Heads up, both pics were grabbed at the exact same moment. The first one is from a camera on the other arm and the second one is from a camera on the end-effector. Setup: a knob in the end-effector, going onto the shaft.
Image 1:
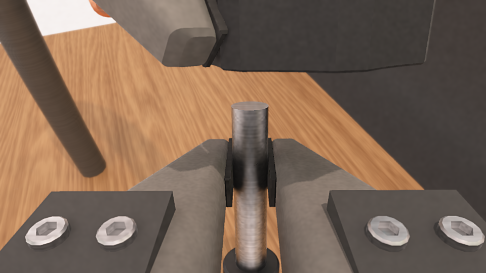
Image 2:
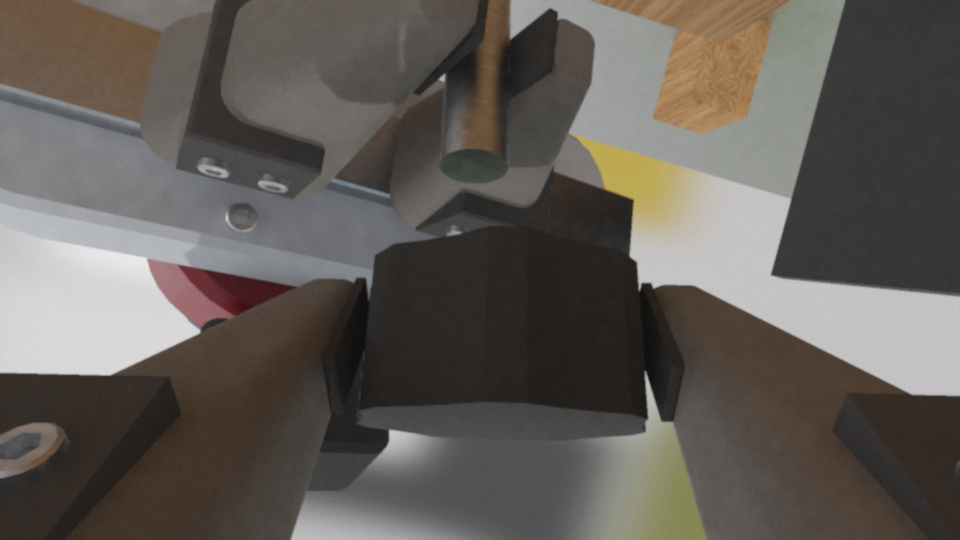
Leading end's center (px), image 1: [306, 61]
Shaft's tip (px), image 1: [249, 105]
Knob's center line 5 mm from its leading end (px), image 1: [308, 29]
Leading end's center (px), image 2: [503, 284]
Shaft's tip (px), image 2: [473, 167]
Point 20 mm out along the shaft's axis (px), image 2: [467, 345]
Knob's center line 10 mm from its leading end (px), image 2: [501, 364]
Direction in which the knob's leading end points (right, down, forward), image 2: [0.03, -0.93, 0.36]
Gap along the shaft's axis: 10 mm
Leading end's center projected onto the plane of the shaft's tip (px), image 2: [504, 214]
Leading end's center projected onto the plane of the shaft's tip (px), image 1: [303, 116]
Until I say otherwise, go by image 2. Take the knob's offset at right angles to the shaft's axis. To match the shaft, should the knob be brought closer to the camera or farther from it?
Closer
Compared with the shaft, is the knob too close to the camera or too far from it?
Too far
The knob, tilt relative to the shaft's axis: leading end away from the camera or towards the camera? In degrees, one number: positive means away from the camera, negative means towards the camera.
1.5
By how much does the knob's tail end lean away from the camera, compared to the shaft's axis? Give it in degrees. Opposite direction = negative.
-1.5
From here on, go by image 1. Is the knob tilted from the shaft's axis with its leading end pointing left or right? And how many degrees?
0.9 degrees right
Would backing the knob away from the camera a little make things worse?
No
